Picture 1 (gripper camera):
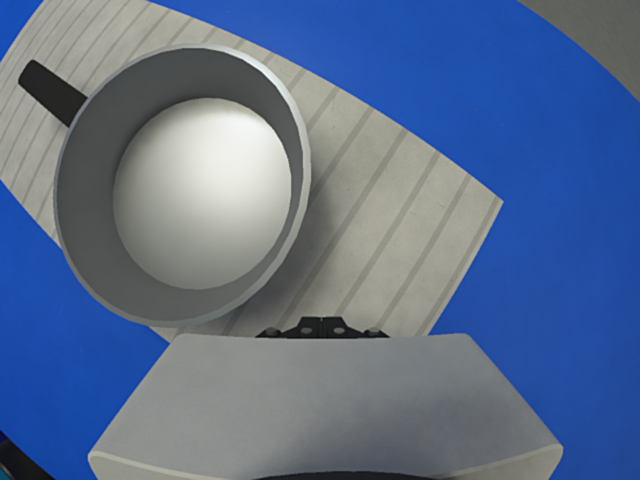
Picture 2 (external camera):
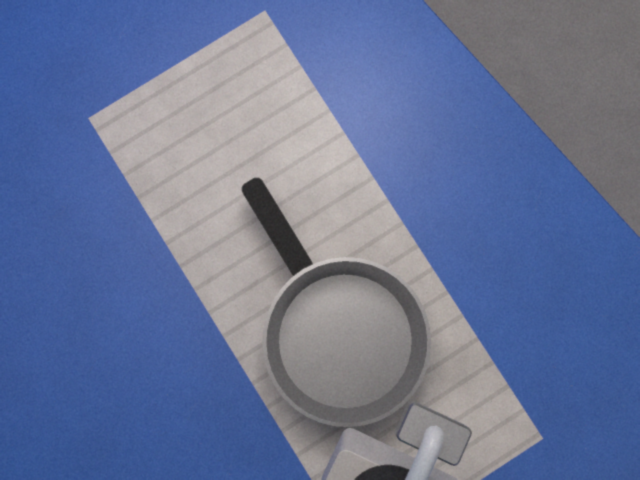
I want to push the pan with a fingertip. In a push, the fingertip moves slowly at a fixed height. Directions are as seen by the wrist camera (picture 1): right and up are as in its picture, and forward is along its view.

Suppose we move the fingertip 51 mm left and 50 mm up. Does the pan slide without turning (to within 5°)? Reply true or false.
true

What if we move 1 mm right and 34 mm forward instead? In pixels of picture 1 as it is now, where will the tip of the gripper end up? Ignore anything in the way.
(323, 321)

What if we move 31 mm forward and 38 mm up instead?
(321, 258)

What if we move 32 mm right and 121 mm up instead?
(382, 100)

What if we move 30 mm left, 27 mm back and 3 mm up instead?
(251, 348)
